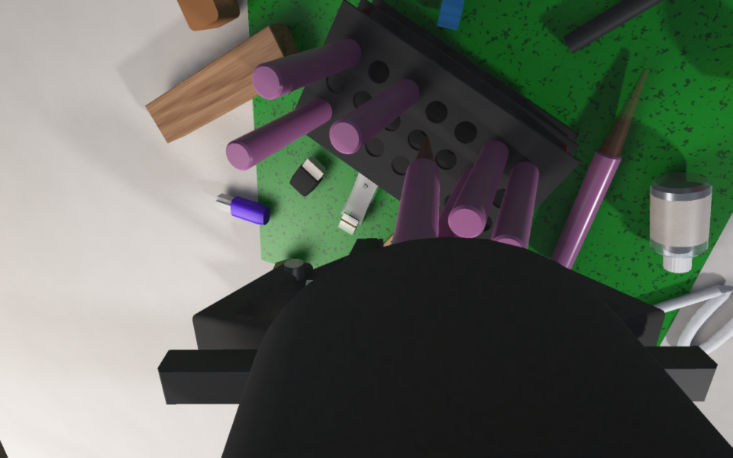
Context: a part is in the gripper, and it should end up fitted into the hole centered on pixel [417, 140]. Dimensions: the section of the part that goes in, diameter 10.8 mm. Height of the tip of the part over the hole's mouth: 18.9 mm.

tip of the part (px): [427, 139]
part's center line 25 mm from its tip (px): [425, 157]
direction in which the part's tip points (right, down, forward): [0.16, -0.46, 0.87]
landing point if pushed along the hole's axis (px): [436, 128]

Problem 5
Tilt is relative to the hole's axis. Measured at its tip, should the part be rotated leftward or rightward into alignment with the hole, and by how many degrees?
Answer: Rightward, 13°

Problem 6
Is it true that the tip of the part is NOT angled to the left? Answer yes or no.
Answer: no

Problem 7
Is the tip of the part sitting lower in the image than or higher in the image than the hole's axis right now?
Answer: higher

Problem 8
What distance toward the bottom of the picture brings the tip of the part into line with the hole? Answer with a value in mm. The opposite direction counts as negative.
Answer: 7.1

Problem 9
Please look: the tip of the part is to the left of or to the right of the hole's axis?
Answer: right
